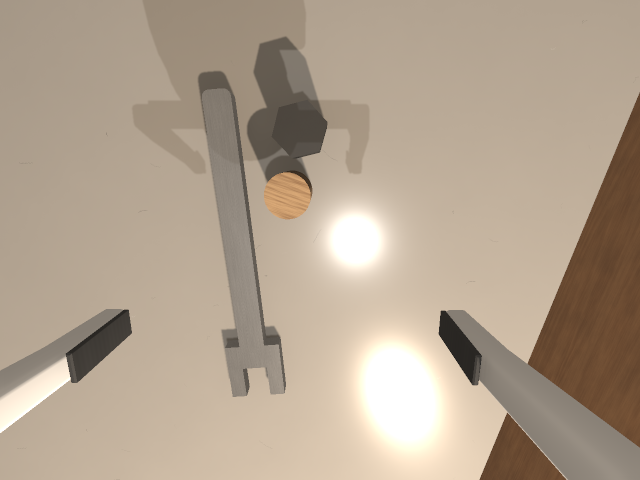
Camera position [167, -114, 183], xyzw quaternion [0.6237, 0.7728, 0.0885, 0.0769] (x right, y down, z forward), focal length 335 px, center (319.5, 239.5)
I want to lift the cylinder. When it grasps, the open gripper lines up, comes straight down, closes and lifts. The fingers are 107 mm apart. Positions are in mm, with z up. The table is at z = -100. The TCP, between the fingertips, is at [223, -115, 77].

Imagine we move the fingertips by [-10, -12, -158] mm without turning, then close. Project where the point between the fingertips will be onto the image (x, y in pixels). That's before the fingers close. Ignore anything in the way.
[293, 213]

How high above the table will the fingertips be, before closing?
18 mm

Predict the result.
A finger catches its edge, and pushes it aside.
